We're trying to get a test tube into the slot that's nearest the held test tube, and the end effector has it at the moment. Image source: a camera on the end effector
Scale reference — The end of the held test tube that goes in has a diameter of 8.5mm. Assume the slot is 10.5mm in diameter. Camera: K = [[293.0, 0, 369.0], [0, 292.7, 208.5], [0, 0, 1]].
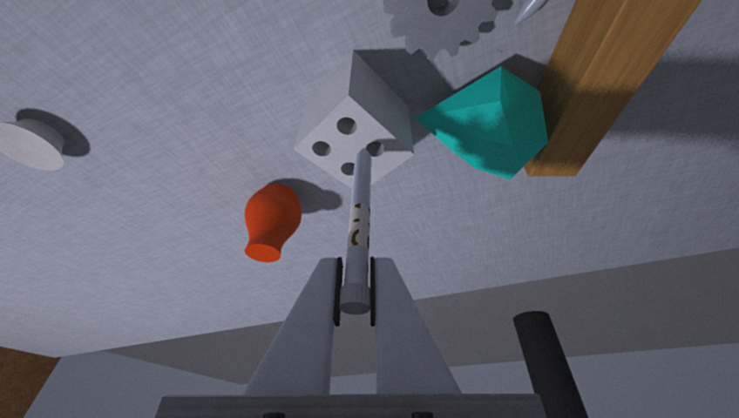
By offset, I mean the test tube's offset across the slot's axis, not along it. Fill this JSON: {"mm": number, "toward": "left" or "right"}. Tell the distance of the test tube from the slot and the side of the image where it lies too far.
{"mm": 6.0, "toward": "left"}
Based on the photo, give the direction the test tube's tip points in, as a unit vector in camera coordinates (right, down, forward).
[0.02, -0.74, 0.67]
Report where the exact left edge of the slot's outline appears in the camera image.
(365, 149)
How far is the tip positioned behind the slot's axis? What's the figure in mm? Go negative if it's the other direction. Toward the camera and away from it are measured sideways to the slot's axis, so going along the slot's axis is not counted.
-2.4
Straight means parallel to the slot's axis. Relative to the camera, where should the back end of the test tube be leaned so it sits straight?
Away from the camera
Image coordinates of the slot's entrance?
(375, 149)
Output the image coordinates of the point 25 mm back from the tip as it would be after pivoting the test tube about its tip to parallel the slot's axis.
(362, 182)
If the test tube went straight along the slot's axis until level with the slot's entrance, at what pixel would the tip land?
(364, 145)
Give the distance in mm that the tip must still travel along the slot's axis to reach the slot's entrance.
3.1 mm
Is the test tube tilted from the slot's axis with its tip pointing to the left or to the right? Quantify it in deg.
Right, 1 degree
